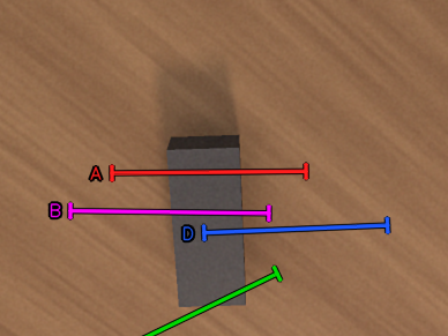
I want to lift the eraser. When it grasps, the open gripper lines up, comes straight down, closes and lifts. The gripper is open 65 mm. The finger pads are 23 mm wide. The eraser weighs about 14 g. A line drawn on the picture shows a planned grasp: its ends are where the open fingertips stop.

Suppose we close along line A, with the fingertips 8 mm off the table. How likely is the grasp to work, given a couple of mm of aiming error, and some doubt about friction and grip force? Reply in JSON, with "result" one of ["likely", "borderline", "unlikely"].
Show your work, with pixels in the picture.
Open fingertips: (112, 173) and (306, 171)
Way in: clear.
The fingers overlap it by 5 mm from their tips.
Width at the pads: 23 mm
Once gripped, the pads press on it head-on.
Weight: about 14 g
Center of mass: (208, 222), 20 mm horizontally from the middle of where it's gripped
The pads can hold that.
Answer: {"result": "likely"}
